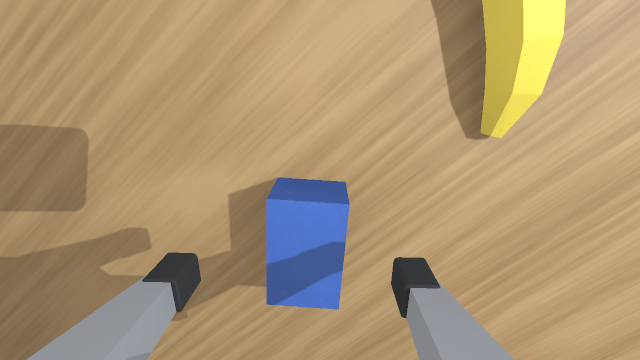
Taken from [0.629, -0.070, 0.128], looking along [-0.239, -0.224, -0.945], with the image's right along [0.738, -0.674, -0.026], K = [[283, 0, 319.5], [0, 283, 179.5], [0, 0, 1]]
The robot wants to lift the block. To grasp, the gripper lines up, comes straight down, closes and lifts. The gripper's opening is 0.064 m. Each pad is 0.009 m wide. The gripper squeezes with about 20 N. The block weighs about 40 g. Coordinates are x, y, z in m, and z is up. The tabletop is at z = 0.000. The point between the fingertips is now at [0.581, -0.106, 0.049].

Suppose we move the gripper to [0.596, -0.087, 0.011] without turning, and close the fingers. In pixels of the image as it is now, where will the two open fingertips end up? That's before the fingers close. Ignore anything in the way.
[224, 166] and [371, 168]

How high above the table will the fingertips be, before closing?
0.011 m

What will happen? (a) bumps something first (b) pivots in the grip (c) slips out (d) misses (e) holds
d
